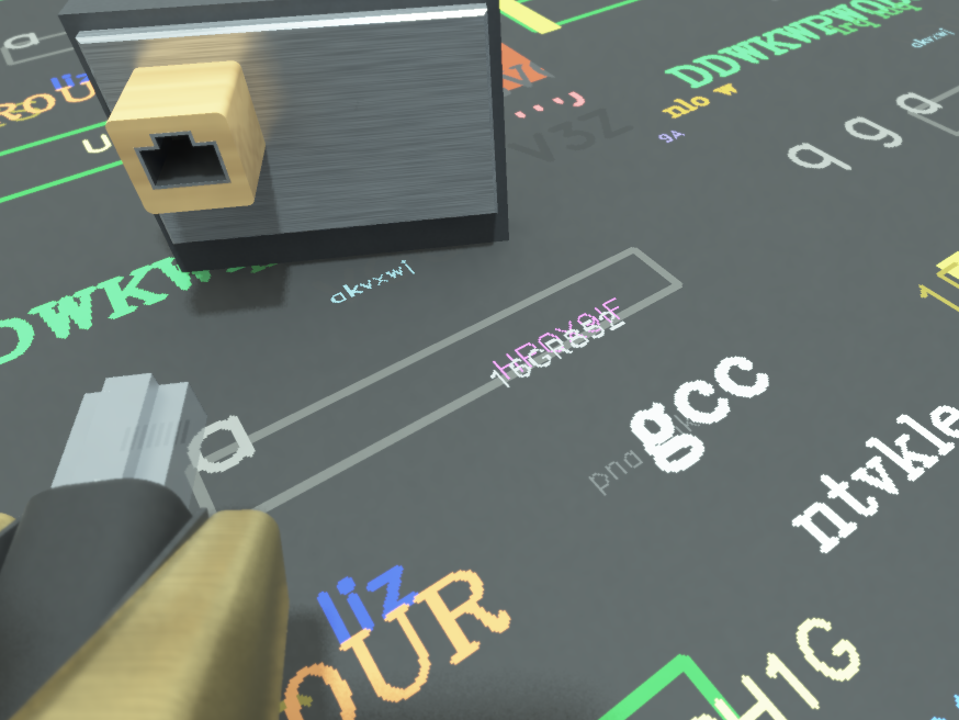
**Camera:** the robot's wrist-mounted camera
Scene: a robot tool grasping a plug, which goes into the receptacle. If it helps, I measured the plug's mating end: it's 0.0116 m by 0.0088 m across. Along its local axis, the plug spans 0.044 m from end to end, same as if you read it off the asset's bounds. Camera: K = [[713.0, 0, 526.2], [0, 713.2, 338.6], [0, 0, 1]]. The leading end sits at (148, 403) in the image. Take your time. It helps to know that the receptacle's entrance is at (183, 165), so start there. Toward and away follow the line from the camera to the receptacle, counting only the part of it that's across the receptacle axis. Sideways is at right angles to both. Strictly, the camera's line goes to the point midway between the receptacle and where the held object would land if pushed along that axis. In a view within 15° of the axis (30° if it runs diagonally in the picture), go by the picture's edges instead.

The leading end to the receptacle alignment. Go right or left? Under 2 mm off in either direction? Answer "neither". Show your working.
Leading end at (148, 403), receptacle at (183, 165)
Gap along the axis ≈ 52.3 mm
Pushed straight in, it lands at (217, 163)
Its miss has a component of 31.1 px right
Scale that way ≈ 6.63 px/mm
Offset = 31.1 / 6.63 = 4.7 mm
=> Left

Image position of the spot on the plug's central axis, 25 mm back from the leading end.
(92, 607)

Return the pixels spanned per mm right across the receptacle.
6.7

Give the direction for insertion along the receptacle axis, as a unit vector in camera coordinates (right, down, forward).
[-0.14, -0.72, 0.68]

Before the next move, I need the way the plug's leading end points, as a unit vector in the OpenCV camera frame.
[-0.14, -0.72, 0.68]
